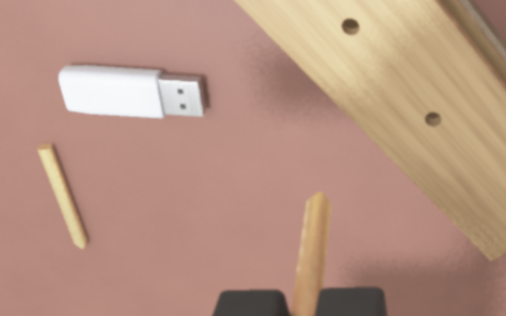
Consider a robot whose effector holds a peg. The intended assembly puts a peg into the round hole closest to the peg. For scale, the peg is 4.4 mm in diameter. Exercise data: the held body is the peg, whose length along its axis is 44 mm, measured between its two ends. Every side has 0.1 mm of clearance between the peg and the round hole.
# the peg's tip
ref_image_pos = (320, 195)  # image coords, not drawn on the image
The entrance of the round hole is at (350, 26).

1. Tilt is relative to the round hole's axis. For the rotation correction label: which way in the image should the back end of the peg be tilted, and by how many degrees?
Left, 3°
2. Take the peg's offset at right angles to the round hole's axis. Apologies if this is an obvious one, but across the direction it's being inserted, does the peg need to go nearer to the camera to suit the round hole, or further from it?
nearer
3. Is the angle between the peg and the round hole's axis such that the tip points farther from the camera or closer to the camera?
Closer
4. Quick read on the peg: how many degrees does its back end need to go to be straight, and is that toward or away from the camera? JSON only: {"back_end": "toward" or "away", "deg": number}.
{"back_end": "toward", "deg": 6}
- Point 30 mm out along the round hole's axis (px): (338, 81)
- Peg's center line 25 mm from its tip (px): (306, 307)
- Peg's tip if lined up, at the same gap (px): (318, 171)
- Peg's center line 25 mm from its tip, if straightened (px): (299, 294)
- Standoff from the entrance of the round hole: 6.46 cm
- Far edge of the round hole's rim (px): (348, 35)
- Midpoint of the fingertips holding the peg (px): (308, 315)
